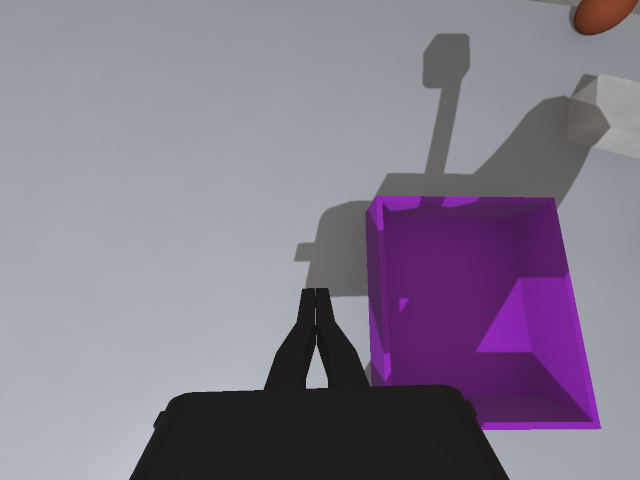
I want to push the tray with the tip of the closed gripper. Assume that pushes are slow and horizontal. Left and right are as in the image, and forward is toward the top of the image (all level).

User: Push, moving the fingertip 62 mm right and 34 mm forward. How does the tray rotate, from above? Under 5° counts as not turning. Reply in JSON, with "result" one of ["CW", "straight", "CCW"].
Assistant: {"result": "CW"}

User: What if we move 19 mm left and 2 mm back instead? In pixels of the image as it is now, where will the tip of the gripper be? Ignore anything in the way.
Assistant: [286, 302]

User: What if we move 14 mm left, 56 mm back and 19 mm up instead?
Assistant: [289, 405]
